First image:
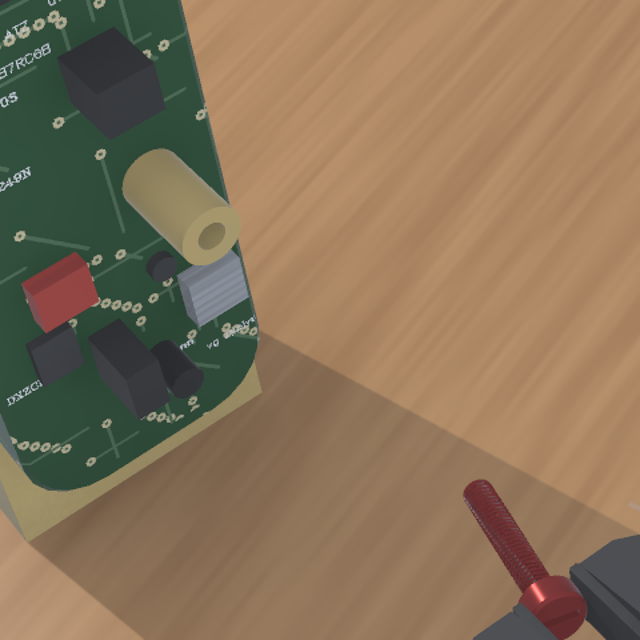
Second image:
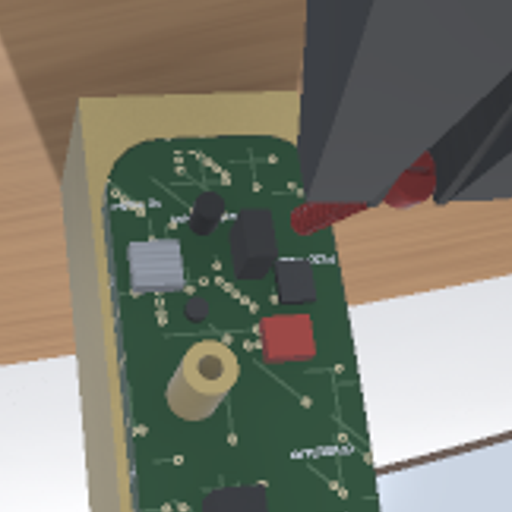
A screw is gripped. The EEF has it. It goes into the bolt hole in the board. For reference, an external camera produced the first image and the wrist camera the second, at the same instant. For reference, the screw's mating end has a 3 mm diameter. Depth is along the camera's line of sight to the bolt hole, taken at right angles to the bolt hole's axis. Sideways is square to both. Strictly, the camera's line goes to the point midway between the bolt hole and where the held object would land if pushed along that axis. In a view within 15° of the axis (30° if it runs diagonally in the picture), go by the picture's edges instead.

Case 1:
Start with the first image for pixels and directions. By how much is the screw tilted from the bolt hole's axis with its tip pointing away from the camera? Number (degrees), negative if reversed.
17
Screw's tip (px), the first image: (476, 491)
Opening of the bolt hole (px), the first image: (211, 236)
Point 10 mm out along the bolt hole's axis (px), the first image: (264, 286)
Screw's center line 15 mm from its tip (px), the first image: (541, 593)
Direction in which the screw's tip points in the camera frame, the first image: [-0.34, -0.51, 0.79]
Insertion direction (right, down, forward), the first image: [-0.60, -0.54, 0.59]
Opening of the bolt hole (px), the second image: (210, 367)
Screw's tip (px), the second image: (302, 221)
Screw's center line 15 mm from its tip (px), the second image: (389, 181)
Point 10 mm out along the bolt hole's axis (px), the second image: (227, 341)
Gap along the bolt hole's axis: 45.3 mm
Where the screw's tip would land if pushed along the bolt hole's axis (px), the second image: (210, 367)
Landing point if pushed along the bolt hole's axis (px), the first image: (212, 236)
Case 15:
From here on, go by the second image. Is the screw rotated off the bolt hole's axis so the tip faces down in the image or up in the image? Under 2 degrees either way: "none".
Up
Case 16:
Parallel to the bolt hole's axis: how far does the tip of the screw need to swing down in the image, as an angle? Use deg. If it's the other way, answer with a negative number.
11
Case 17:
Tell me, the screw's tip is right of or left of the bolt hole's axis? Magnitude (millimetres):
0.0 mm
